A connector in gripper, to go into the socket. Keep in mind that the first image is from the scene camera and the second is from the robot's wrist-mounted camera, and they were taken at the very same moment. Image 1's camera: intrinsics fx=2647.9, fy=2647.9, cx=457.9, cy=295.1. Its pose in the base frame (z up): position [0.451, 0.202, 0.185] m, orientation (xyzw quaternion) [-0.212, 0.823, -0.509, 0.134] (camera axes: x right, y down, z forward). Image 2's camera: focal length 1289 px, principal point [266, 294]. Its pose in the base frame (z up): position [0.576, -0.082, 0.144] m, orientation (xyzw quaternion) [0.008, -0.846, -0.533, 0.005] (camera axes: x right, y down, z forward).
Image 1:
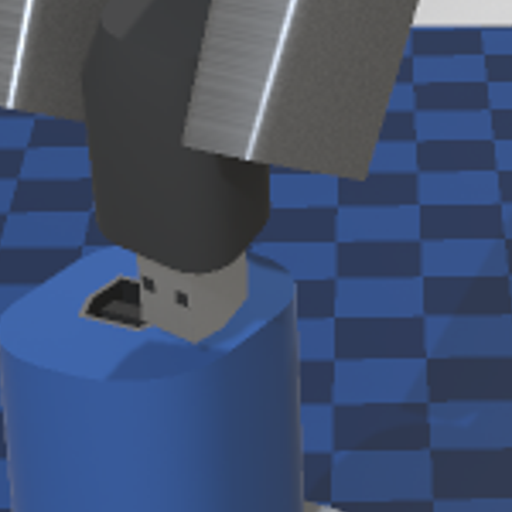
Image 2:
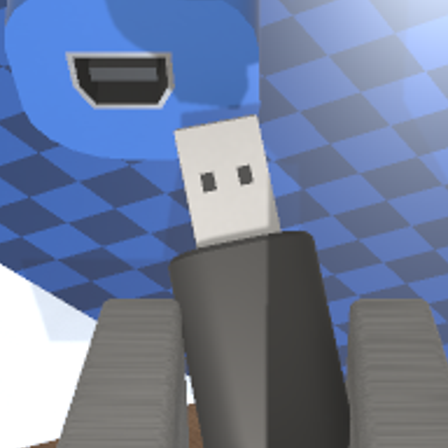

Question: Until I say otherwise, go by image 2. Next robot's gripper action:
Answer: Swing the connector's rear end 13° left and 17° closer to the camera, pivoting on its leading end. Move the connector 9.1 mm left and 2.9 mm closer to the camera. Then guide it straight in.
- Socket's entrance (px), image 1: [135, 304]
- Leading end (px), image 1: [190, 307]
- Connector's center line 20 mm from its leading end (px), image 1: [179, 152]
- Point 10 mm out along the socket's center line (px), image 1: [128, 208]
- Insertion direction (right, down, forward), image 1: [0.01, 0.90, 0.45]
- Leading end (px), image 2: [215, 130]
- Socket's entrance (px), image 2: [123, 80]
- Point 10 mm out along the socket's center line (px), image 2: [117, 170]
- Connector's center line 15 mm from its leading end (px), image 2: [245, 280]
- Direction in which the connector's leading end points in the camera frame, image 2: [-0.20, -0.97, 0.13]
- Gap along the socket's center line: 3.3 mm
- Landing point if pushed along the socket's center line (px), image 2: [215, 102]
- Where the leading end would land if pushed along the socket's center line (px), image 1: [191, 339]
